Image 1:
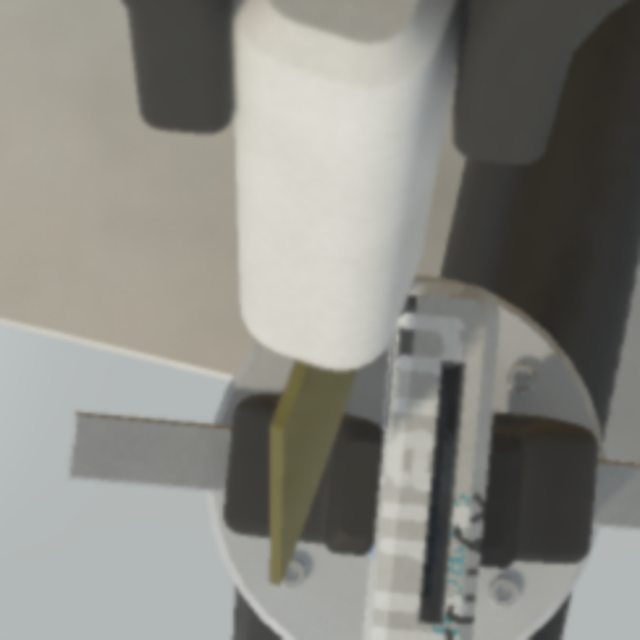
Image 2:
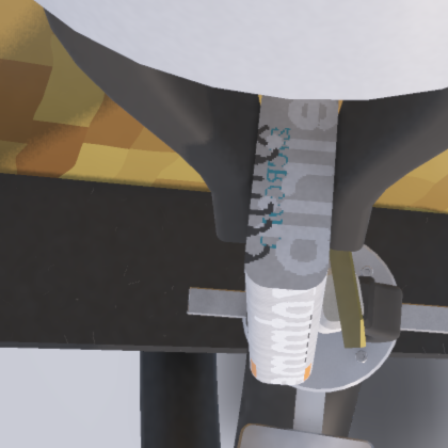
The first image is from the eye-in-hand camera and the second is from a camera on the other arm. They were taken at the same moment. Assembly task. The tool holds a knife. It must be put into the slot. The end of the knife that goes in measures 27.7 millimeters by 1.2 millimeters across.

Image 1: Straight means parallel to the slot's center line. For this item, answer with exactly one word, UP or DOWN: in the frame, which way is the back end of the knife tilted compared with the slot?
UP

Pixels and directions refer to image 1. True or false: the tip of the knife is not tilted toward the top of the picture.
True

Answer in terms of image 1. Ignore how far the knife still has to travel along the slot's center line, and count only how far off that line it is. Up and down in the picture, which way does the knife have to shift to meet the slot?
Down

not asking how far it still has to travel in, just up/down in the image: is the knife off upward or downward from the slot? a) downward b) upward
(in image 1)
b

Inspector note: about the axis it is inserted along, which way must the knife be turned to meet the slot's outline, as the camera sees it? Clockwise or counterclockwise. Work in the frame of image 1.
counterclockwise

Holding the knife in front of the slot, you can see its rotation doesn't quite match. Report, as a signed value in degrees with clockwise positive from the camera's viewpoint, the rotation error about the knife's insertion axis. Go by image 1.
+14 degrees

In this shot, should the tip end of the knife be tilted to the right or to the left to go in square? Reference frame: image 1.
It should be tilted to the right.

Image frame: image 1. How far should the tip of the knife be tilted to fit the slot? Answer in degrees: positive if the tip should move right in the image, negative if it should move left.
+2°

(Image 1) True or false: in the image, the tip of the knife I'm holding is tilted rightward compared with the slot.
False

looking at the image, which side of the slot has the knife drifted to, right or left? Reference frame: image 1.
left

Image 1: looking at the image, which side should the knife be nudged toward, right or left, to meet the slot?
right

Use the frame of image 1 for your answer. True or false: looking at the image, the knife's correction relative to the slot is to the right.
True

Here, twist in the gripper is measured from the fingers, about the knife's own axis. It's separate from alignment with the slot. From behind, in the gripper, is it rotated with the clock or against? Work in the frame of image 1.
with

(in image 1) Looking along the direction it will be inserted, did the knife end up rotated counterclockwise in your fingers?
No
